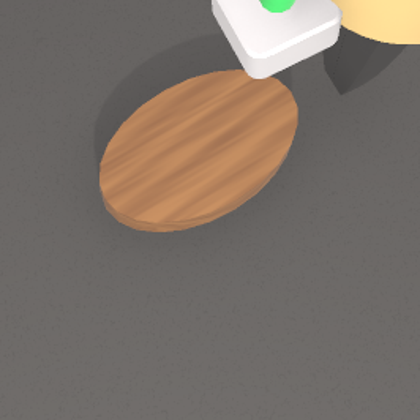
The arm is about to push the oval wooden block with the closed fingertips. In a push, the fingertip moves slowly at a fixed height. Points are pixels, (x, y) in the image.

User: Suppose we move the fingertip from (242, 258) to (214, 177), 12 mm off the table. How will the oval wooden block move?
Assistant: It slides along with almost no turn.
